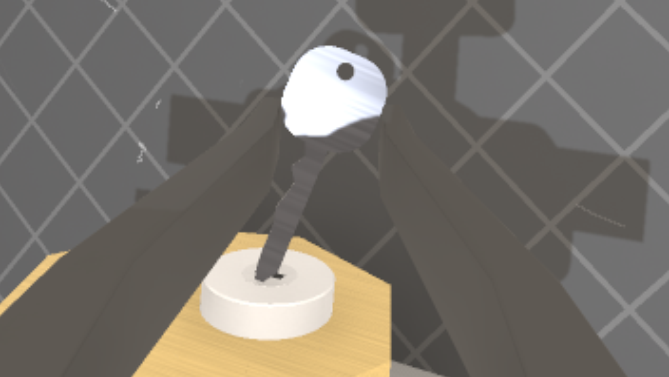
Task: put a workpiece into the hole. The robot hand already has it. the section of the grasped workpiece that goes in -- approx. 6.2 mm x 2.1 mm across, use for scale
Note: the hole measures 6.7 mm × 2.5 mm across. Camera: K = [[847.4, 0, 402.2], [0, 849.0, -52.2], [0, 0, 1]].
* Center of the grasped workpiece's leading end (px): [258, 279]
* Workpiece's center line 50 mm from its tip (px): [349, 62]
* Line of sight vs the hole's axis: 66°
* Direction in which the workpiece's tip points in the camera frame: [-0.38, 0.91, -0.17]
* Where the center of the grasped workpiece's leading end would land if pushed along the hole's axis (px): [258, 282]

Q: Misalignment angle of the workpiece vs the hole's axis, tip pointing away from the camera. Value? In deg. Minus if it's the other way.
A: -11

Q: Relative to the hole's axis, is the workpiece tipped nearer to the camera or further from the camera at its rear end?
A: Further

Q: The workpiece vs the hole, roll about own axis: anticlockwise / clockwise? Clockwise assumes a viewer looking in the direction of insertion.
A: Anticlockwise

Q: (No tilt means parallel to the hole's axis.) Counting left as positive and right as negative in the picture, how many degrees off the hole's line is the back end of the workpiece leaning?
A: -18°

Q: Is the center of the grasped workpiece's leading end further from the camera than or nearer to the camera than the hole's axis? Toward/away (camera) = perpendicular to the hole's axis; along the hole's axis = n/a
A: Nearer

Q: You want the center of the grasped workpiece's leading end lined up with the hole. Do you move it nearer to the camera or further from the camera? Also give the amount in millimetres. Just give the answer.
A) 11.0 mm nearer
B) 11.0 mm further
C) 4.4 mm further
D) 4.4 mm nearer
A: C
